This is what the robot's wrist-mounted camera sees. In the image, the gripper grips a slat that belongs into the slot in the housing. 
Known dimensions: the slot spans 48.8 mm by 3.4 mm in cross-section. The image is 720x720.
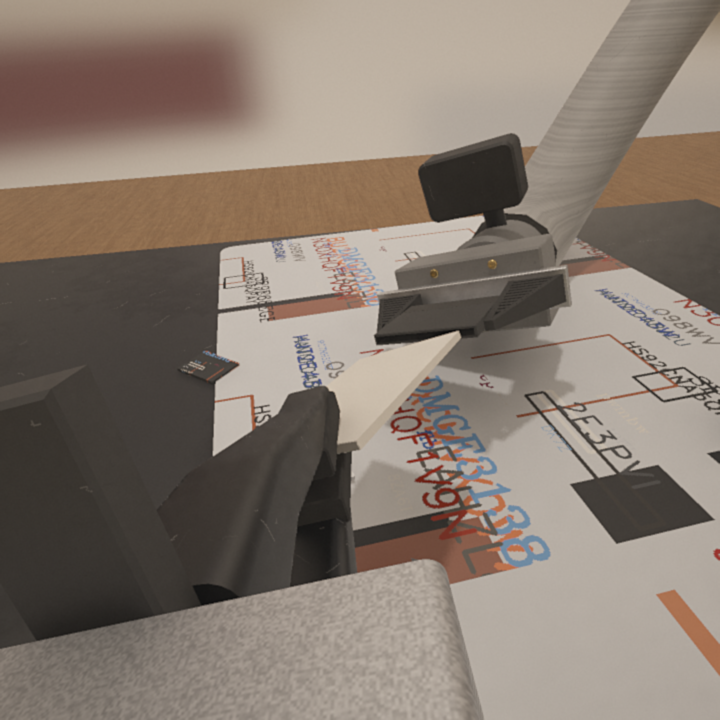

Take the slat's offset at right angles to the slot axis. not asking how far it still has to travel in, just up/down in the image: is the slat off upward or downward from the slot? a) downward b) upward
b
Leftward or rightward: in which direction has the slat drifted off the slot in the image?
Rightward
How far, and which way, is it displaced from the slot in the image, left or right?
2 mm right
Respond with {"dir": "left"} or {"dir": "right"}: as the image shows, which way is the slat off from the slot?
{"dir": "right"}
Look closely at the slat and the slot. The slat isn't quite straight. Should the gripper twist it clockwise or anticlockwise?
clockwise
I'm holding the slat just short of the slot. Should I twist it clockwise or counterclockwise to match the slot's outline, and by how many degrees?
Clockwise, 10.5 degrees.
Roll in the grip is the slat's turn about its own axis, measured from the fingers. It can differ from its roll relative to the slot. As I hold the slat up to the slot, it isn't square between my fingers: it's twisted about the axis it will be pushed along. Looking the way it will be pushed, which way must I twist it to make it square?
Clockwise
